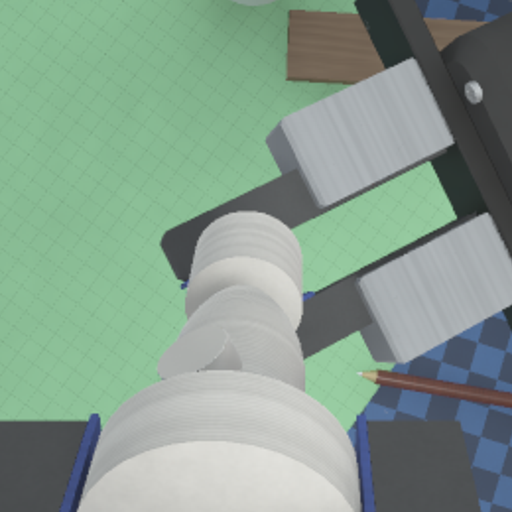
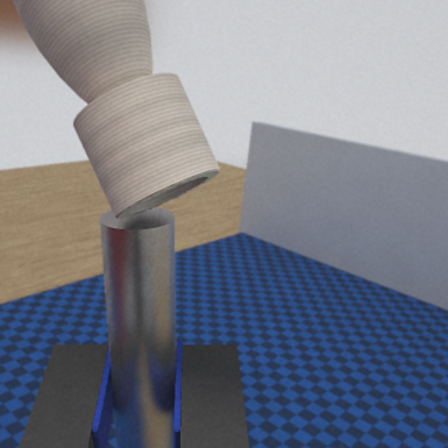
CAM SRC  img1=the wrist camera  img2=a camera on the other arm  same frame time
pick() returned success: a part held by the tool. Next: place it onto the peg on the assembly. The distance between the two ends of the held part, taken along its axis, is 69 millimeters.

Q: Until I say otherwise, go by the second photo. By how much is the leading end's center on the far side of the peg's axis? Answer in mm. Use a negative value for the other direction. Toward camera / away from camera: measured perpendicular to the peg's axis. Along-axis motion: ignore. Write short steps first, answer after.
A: Leading end at (168, 195), peg at (137, 217)
Gap along the axis ≈ 5.3 mm
Pushed straight on, it lands at (169, 225)
Its miss has a component of 9.2 px towards the camera
Scale that way ≈ 1.84 px/mm
Offset = 9.2 / 1.84 = 5.0 mm
So: -5.0
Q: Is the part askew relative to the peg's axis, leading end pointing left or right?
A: Right
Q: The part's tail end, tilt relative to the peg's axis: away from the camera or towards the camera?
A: Away
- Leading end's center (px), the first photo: (248, 258)
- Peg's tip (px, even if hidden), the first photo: (239, 299)
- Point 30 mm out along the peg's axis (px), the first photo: (251, 300)
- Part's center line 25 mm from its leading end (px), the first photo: (240, 336)
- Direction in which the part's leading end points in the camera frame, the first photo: [0.02, -0.53, 0.84]
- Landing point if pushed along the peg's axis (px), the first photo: (246, 260)
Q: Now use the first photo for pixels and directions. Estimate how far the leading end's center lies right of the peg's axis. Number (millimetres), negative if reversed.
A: +1.4
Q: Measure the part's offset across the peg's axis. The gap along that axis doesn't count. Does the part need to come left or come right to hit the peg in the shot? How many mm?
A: Left, 1.4 mm
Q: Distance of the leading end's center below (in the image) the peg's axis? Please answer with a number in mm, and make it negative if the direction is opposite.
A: -7.4
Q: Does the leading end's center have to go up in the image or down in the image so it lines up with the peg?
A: Down
